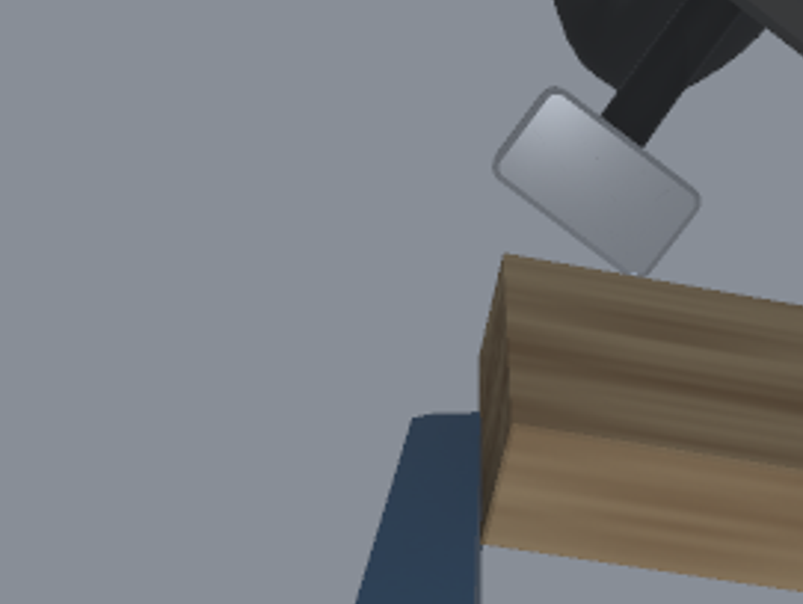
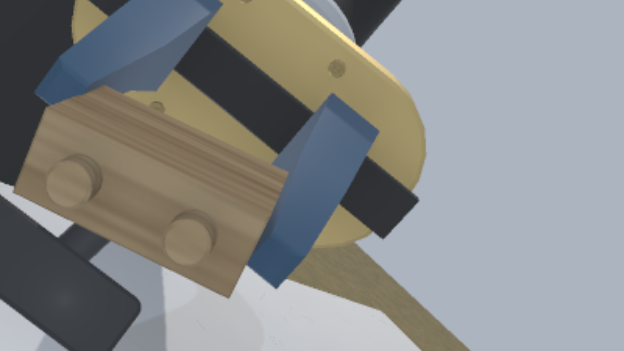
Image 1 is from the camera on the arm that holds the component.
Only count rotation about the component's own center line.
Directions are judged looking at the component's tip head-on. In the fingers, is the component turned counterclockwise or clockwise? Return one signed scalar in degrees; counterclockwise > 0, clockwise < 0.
14
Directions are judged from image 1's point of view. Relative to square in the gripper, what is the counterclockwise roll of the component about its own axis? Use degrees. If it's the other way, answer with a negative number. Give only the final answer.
-14
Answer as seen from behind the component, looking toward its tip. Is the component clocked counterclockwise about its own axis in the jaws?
No
